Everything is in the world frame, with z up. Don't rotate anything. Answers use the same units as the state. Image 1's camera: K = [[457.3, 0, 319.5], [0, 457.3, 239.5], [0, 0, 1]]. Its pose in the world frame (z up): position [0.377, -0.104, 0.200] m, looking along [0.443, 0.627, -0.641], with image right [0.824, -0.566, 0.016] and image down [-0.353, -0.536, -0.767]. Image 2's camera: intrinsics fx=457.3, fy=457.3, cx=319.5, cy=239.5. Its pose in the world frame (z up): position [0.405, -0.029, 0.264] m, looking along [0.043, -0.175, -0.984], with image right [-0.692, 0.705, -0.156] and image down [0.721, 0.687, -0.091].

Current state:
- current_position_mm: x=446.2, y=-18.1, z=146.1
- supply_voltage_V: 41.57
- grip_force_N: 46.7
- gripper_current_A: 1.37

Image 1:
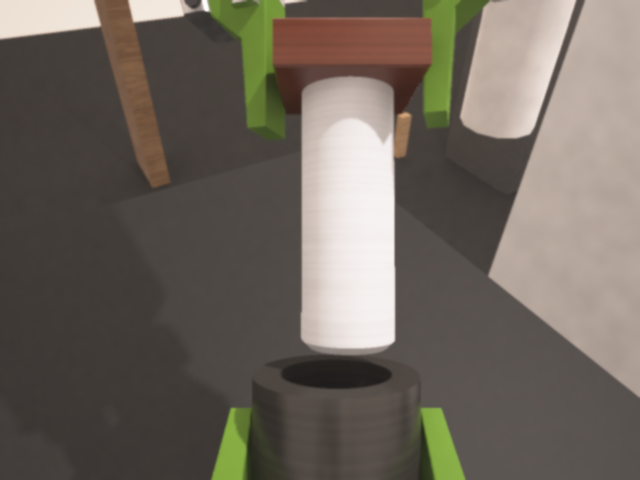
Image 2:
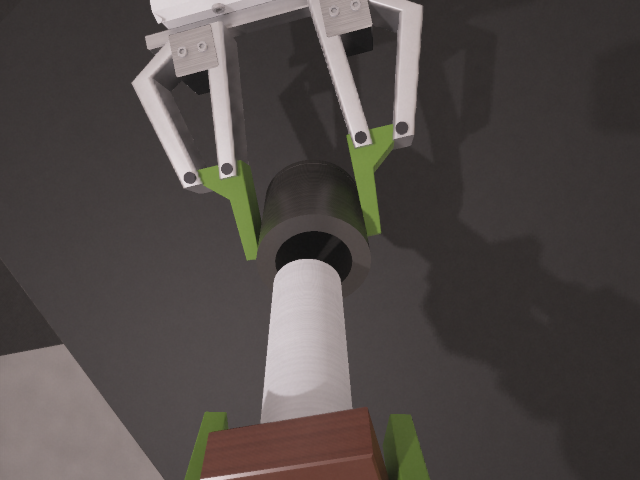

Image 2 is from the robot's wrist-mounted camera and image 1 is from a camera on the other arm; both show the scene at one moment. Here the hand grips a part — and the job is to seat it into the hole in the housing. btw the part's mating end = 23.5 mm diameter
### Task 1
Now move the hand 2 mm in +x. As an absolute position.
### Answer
x=448.2, y=-18.1, z=146.1
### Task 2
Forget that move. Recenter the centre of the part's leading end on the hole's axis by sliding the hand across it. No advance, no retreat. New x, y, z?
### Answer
x=442.2, y=-18.2, z=148.2
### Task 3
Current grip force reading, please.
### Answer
46.7 N
